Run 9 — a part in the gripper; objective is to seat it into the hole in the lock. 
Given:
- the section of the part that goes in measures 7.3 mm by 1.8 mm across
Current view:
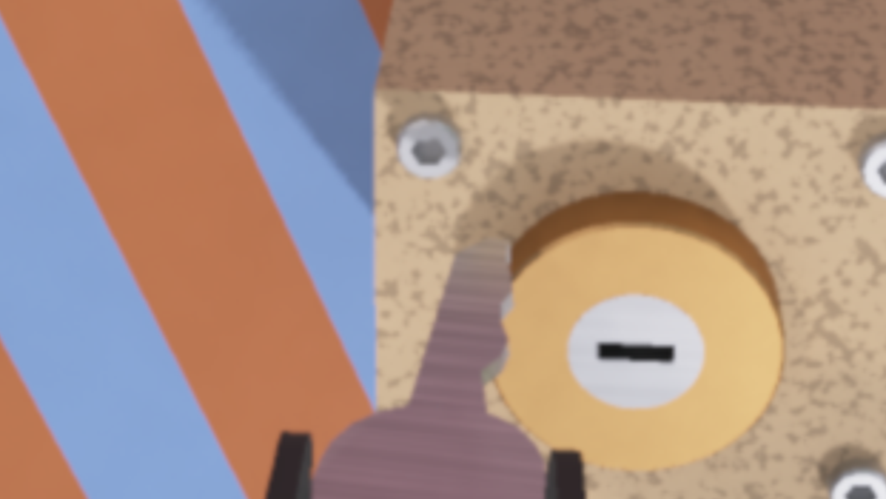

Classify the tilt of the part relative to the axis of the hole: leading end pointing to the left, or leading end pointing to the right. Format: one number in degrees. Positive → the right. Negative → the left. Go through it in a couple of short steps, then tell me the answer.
Leading end at [498, 246]
30 mm back along its center line: [436, 472]
If it were straight, that would be at [481, 469]
The difference has a component of 45.5 px to the left
At about 12.56 px/mm, that's 45.5 / 12.56 = 3.6 mm
Its rear end leans asin(3.6 / 30) = 7° that way, so its leading end points to the right
Final answer: +7
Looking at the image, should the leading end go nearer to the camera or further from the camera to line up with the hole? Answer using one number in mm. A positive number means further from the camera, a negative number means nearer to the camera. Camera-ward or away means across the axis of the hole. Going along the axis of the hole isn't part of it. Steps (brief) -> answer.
Leading end at [498, 246], hole at [635, 352]
Gap along the axis ≈ 2.4 mm
Pushed straight in, it lands at [499, 232]
Its miss has a component of 116.0 px nearer to the camera
Scale that way ≈ 8.7 px/mm
Offset = 116.0 / 8.7 = 13.3 mm
Final answer: +13.3
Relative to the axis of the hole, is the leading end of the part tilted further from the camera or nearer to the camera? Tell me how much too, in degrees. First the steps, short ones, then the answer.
If it were straight, the part would be seen about 35° from end-on
It's seen about 37° from end-on
Its rear end leans 37 - 35 = 2° further from the camera, so its leading end points nearer to the camera
Final answer: 2° nearer
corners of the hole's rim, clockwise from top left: [597, 341], [675, 345], [674, 363], [596, 359]
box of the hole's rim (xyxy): [596, 341, 675, 363]
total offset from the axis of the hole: 18.9 mm
